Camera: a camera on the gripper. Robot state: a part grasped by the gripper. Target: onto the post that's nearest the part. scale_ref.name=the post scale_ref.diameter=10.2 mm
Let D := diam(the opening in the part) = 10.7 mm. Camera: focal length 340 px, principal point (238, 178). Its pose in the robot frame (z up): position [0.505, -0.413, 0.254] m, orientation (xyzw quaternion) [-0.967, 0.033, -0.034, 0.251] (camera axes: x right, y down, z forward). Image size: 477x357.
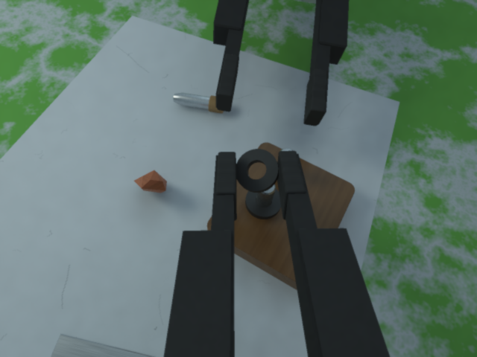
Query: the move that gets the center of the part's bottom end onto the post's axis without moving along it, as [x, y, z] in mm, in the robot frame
[7.4, 0.2, 0.0]

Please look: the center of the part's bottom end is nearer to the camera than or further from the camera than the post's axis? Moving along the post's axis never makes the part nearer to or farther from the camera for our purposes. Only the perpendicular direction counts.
nearer

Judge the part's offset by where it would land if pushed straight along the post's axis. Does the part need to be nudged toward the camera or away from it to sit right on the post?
Away from it

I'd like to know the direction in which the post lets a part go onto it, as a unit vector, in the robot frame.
[0.00, 0.00, -1.00]

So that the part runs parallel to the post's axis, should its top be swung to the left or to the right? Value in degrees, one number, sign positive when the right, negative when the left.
13

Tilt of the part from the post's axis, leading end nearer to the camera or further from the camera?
further

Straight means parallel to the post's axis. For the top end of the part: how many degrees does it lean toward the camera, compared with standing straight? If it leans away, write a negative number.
+19°

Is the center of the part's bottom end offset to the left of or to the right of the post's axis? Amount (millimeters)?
7.0 mm left

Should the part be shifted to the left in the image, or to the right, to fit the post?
It should be shifted to the right.

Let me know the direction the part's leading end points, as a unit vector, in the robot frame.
[0.31, 0.23, -0.92]

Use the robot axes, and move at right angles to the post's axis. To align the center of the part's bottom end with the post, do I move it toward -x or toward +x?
+x
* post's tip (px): (267, 186)
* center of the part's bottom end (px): (258, 171)
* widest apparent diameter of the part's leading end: 43 px
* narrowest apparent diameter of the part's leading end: 40 px
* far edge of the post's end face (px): (268, 180)
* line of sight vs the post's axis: 29°
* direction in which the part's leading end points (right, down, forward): [0.24, 0.24, 0.94]
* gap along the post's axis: 18.2 mm
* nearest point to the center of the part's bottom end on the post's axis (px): (271, 170)
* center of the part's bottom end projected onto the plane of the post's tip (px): (254, 187)
